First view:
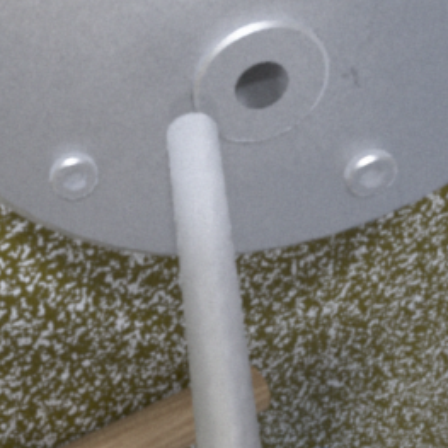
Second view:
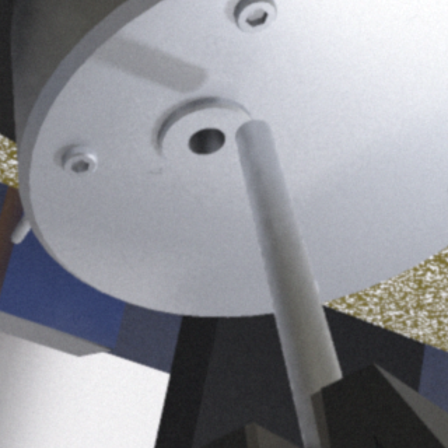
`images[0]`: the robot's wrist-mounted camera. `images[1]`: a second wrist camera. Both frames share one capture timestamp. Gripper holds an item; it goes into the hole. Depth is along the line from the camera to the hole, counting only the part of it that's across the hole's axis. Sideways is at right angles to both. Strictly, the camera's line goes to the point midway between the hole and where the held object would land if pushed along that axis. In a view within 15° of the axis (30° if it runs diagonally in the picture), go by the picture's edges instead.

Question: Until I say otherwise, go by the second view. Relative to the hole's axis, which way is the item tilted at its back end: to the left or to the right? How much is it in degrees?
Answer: Left, 1.3°

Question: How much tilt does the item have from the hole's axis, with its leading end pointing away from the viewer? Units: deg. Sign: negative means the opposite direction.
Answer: 11.3

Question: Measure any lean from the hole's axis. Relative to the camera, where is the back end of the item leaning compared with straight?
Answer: Toward the camera

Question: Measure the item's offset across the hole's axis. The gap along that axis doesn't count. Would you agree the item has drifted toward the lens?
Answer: Yes
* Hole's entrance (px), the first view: [261, 85]
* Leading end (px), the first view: [191, 132]
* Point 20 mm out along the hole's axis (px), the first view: [324, 212]
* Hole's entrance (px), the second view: [206, 141]
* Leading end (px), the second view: [253, 135]
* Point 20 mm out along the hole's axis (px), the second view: [237, 269]
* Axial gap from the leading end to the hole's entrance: 5.6 mm
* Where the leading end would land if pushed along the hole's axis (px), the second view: [244, 102]
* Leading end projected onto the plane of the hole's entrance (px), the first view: [179, 100]
